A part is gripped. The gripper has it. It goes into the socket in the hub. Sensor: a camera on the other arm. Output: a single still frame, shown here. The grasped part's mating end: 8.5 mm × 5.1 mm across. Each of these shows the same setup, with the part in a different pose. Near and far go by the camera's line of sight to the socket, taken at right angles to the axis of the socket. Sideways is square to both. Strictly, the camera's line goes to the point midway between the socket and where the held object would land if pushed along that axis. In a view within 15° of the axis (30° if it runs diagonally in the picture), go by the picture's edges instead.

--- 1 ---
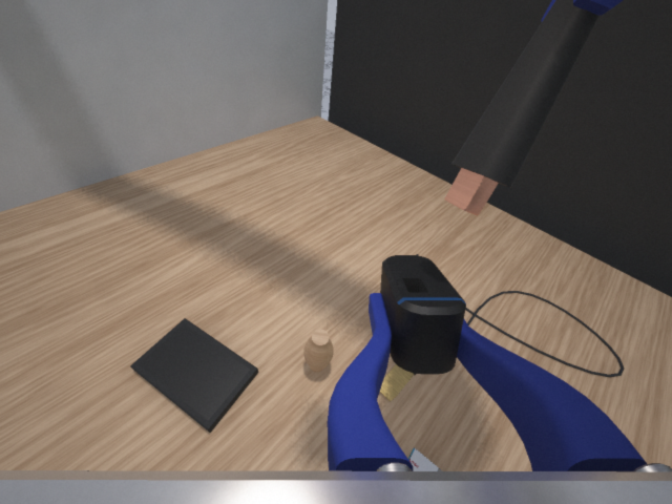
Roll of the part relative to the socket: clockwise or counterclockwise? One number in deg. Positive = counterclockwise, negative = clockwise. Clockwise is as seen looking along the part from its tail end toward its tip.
18
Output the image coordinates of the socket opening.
(414, 284)
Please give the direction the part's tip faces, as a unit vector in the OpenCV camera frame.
[-0.37, 0.85, 0.37]

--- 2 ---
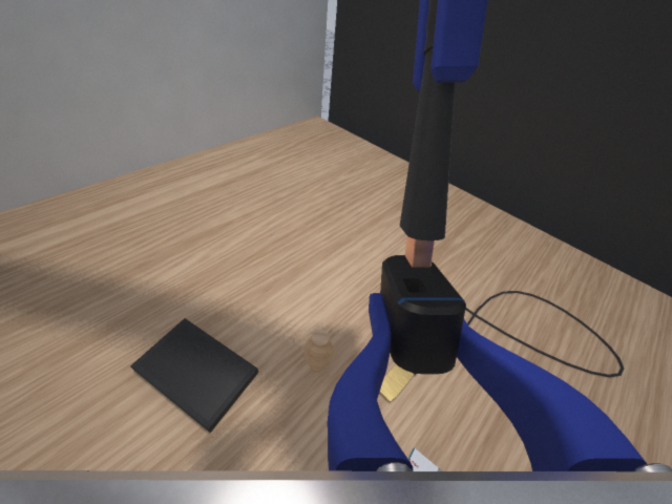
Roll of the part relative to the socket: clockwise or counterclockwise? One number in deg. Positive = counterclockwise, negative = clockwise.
0
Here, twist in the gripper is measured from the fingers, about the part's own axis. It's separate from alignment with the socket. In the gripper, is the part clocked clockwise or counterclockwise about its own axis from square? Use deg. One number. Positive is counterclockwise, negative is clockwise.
0
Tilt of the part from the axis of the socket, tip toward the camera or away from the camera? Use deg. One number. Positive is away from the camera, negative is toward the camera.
0
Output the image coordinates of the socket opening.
(414, 284)
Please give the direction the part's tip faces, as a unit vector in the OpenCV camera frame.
[0.00, 0.93, 0.36]

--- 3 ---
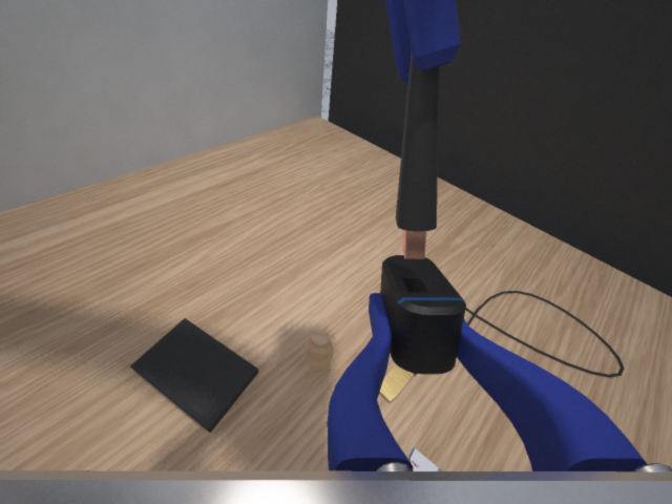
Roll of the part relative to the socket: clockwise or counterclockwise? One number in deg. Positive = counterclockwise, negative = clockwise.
-8
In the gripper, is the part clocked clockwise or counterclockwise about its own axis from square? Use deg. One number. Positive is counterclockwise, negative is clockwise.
-8
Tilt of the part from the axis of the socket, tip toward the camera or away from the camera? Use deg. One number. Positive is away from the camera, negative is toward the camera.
1
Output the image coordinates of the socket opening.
(414, 284)
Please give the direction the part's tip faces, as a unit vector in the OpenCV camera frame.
[0.04, 0.93, 0.37]

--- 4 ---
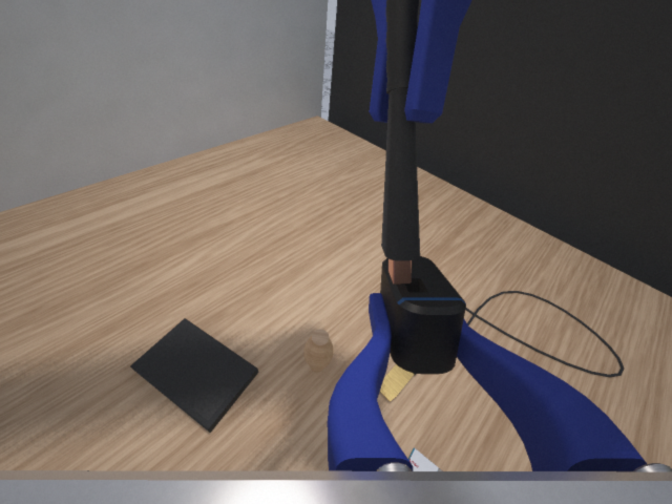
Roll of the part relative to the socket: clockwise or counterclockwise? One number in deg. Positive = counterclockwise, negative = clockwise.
-1
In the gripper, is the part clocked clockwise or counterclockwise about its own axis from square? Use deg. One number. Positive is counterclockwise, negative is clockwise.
-27
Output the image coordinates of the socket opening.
(414, 284)
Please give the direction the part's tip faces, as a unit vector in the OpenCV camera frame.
[0.07, 0.93, 0.36]

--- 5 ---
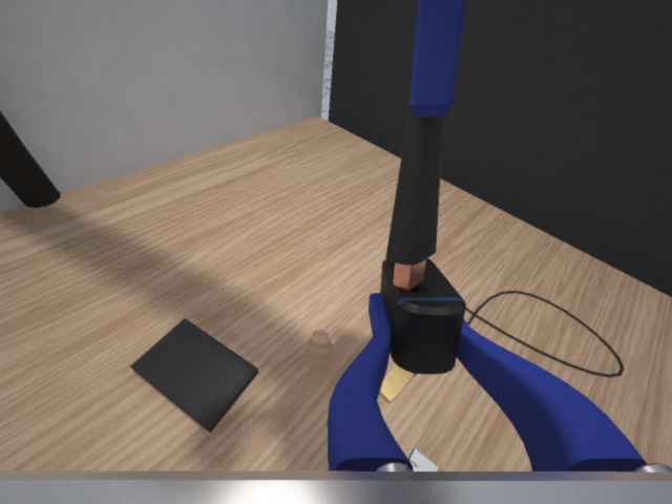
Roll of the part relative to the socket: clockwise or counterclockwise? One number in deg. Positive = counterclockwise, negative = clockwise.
-42
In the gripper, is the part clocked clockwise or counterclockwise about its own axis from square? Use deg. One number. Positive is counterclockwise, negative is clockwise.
-26
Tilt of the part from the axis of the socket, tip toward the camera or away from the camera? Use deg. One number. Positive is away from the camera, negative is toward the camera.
1
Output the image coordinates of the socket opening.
(414, 284)
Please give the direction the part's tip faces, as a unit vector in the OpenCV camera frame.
[0.00, 0.93, 0.37]
